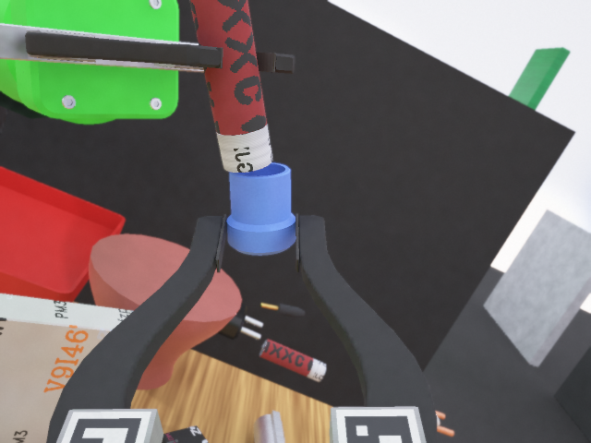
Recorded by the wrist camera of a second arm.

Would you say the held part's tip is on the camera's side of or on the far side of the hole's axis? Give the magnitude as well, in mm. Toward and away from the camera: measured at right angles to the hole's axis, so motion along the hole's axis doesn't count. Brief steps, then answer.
Tip at (248, 164), hole at (259, 169)
Gap along the axis ≈ 2.4 mm
Pushed straight in, it lands at (248, 172)
Its miss has a component of 3.0 px towards the camera
Scale that way ≈ 0.87 px/mm
Offset = 3.0 / 0.87 = 3.4 mm
Answer: camera's side, 3.4 mm
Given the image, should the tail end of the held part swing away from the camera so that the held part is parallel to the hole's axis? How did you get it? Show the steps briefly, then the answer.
If it were straight, the held part would be seen about 76° from end-on
It's seen about 71° from end-on
Its tail end leans 76 - 71 = 5° towards the camera, so its tip points away from the camera
Answer: yes
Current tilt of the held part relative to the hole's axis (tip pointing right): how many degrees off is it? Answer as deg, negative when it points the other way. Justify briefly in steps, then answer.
Tip at (248, 164)
30 mm back along its center line: (229, 56)
If it were straight, that would be at (244, 54)
The difference has a component of 15.1 px left
At about 3.8 px/mm, that's 15.1 / 3.8 = 4.0 mm
Its tail end leans asin(4.0 / 30) = 8° that way, so its tip points right
Answer: +8
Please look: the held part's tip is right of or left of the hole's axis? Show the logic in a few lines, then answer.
Tip at (248, 164), hole at (259, 169)
Gap along the axis ≈ 2.4 mm
Pushed straight in, it lands at (248, 172)
Its miss has a component of 11.3 px left
Scale that way ≈ 3.41 px/mm
Offset = 11.3 / 3.41 = 3.3 mm
Answer: left
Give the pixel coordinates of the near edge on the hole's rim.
(260, 176)
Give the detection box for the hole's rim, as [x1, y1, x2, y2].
[234, 163, 285, 176]
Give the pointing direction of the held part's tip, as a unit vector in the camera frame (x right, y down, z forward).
[0.13, 0.88, 0.45]
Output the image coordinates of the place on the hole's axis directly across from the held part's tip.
(259, 161)
